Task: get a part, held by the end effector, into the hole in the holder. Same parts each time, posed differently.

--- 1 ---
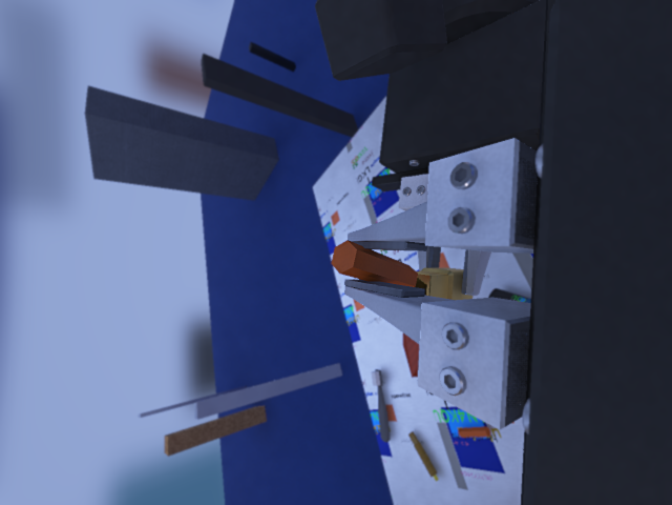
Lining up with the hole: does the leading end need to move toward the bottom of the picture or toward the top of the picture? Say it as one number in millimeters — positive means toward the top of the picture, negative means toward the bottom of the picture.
-5.1

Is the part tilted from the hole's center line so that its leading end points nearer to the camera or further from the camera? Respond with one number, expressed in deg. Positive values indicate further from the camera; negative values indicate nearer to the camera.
3

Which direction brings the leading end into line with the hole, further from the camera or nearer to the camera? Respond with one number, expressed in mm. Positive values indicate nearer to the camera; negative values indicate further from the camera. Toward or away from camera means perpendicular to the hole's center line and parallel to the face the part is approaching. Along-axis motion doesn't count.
-1.0
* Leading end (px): (406, 277)
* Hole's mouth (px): (415, 290)
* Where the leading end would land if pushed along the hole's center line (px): (415, 277)

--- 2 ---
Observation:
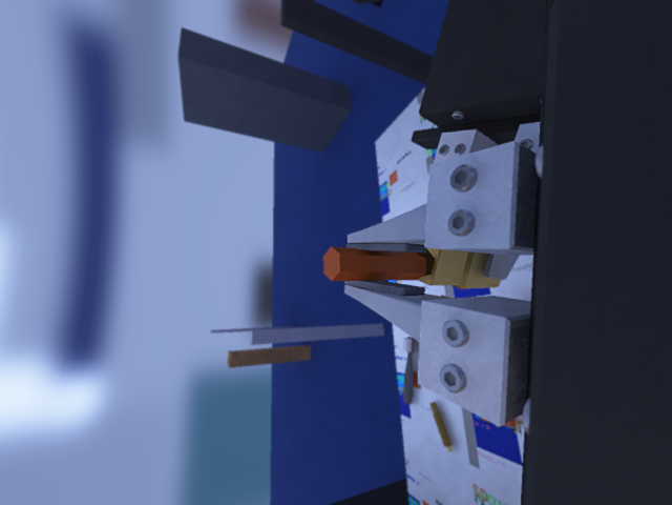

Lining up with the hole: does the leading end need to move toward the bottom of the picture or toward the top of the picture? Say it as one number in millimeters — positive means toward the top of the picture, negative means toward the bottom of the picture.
1.6

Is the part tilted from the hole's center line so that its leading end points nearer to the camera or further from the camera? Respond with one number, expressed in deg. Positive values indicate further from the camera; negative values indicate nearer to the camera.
0

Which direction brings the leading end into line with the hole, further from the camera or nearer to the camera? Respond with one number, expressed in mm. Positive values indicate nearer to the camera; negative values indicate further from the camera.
1.9
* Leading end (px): (416, 266)
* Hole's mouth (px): (422, 262)
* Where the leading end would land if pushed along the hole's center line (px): (418, 266)

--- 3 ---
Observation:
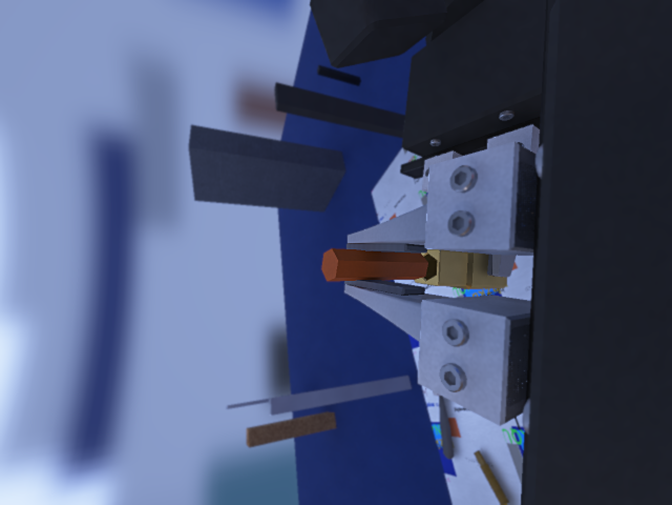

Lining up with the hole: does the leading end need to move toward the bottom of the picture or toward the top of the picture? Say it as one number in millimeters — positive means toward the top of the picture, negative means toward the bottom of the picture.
-0.1

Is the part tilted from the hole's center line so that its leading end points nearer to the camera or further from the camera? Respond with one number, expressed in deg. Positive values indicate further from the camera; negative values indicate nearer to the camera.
0

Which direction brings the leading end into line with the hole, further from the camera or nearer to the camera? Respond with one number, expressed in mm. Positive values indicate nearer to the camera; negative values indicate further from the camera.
-3.8
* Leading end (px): (417, 266)
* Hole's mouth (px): (426, 266)
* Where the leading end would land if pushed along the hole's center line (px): (434, 266)

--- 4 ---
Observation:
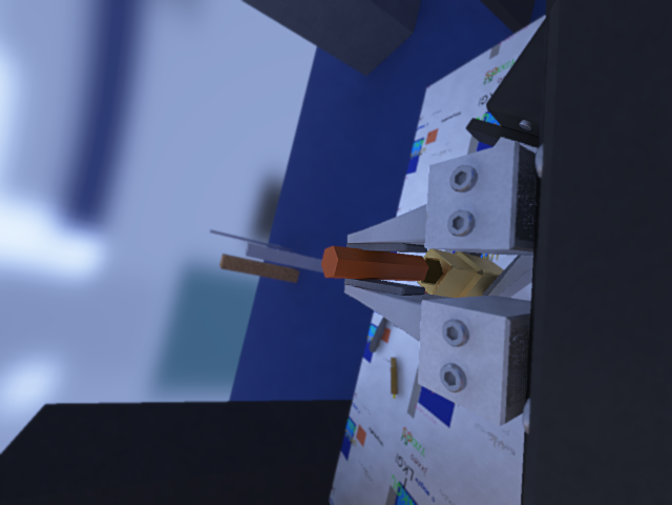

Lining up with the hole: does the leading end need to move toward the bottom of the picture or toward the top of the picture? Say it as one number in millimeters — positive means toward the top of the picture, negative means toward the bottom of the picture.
0.0

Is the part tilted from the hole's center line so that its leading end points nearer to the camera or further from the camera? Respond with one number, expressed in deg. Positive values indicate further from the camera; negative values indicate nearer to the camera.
-4

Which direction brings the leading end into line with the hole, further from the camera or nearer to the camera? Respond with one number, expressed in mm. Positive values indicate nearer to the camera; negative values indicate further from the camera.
1.4
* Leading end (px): (417, 268)
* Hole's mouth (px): (430, 271)
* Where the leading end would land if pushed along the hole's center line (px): (426, 270)

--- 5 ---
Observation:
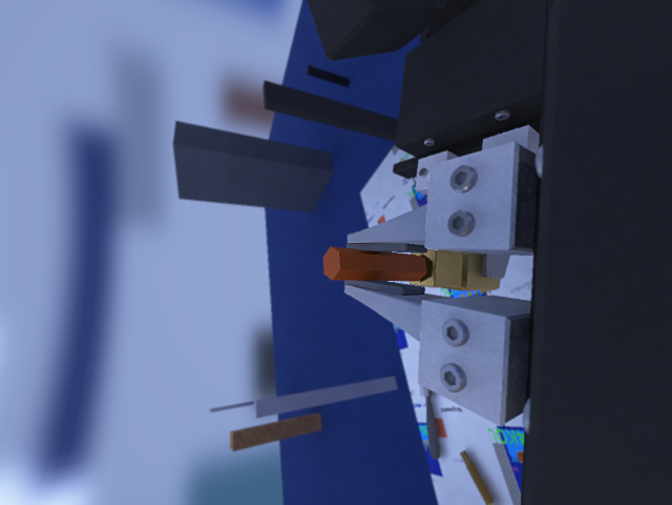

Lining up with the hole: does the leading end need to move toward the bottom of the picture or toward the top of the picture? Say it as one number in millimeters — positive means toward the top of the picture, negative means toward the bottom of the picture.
0.1

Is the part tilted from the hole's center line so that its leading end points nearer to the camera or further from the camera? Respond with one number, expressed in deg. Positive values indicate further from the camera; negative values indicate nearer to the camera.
0

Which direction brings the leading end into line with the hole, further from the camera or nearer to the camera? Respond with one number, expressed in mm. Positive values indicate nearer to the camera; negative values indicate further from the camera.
-1.8
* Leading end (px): (416, 267)
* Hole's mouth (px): (421, 267)
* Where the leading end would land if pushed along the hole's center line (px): (425, 268)

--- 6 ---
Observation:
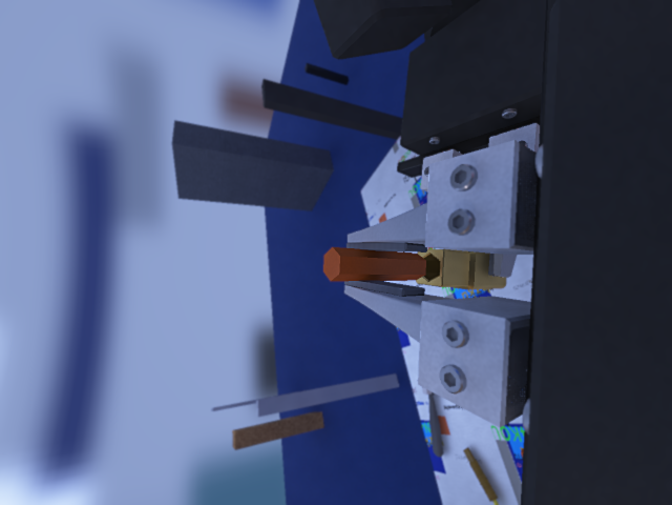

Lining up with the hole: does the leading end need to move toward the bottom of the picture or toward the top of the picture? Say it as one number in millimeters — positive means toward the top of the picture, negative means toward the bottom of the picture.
0.0

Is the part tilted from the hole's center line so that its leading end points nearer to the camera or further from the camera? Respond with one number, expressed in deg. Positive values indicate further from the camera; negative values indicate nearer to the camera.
0

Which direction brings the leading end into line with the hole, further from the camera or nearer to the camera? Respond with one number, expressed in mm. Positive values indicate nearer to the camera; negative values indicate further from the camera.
0.0
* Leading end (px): (416, 266)
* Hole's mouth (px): (428, 267)
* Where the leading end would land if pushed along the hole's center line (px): (428, 267)

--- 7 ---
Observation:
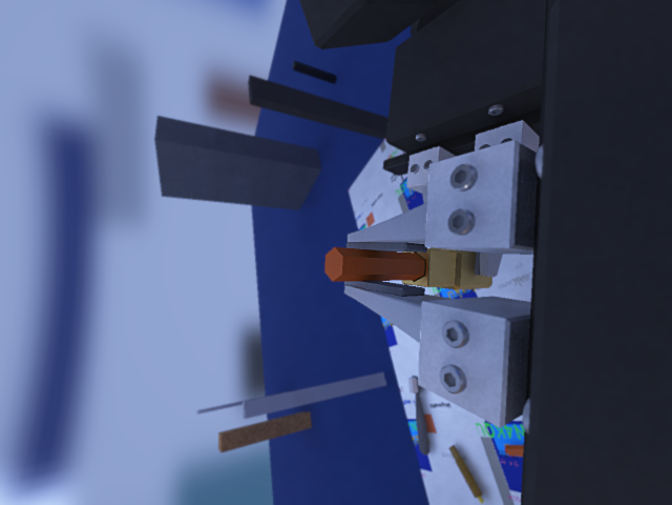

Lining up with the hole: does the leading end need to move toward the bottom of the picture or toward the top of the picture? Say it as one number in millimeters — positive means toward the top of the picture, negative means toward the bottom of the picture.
-0.1

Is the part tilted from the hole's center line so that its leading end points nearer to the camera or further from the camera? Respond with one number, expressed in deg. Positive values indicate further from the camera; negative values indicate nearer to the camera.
0

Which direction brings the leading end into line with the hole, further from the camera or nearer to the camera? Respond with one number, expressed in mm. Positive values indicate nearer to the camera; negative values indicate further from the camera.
0.0
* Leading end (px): (414, 266)
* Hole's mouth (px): (414, 266)
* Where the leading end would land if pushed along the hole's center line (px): (414, 266)
